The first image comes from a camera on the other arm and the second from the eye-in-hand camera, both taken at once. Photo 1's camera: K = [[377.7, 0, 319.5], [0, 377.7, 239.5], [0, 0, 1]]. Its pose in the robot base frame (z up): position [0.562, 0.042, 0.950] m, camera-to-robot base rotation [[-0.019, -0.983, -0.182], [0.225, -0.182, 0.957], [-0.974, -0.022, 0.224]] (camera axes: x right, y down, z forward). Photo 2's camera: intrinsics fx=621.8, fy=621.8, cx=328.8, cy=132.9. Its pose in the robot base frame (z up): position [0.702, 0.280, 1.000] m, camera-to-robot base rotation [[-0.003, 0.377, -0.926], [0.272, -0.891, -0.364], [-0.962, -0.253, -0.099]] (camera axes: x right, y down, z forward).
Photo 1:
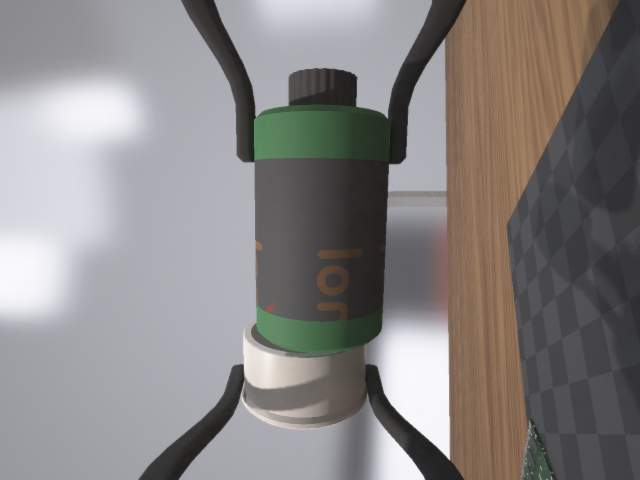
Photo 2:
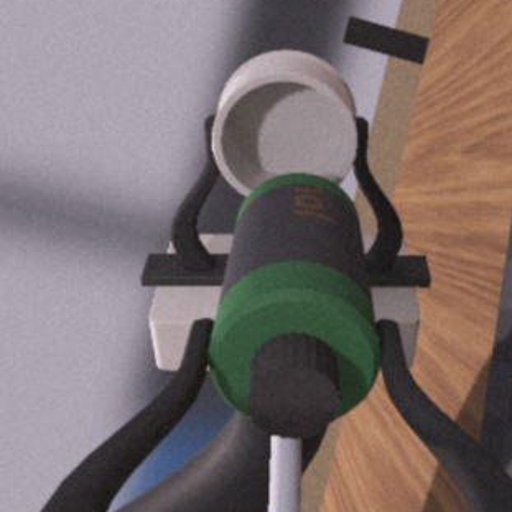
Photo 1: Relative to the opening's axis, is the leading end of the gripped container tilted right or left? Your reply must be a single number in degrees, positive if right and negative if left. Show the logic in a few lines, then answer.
Leading end at [319, 327]
50 mm back along its center line: [321, 186]
If it were straight, that would be at [320, 186]
The difference has a component of 0.5 px right
At about 2.97 px/mm, that's 0.5 / 2.97 = 0.2 mm
Its tail end leans asin(0.2 / 50) = 0° that way
=> 0
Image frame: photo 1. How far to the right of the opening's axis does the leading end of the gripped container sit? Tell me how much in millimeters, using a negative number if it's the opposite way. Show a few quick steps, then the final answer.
Leading end at [319, 327], opening at [305, 328]
Gap along the axis ≈ 11.7 mm
Pushed straight in, it lands at [318, 358]
Its miss has a component of 13.7 px right
Scale that way ≈ 2.51 px/mm
Offset = 13.7 / 2.51 = 5.5 mm
=> 5.5
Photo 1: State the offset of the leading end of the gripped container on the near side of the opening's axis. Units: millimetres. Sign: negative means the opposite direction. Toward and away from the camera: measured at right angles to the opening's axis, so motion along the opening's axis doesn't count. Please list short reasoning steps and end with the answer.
Photo 1: leading end at [319, 327], opening at [305, 328]
Photo 2: leading end at [298, 226], opening at [285, 143]
Let g be the gap along the axis, d the offset away from photo 1's camera, and s the offset to the right in photo 1
s ≈ 5.4 mm
In photo 1 it looks 0.3 mm out along the axis: 0.93 g + 0.38 d - 0.01 s = 0.3
In photo 2 it looks 29.4 mm out along the axis: 0.37 g - 0.92 d - 0.08 s = 29.4
Solving: g = 11.7 mm, d = -27.7 mm
=> 27.7
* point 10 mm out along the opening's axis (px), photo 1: [305, 306]
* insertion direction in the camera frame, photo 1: [-0.01, 0.99, 0.16]
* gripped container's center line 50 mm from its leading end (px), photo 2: [296, 312]
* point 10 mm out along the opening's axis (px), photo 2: [284, 153]
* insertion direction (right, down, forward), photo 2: [-0.03, -0.35, 0.93]
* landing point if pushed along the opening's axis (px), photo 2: [299, 210]
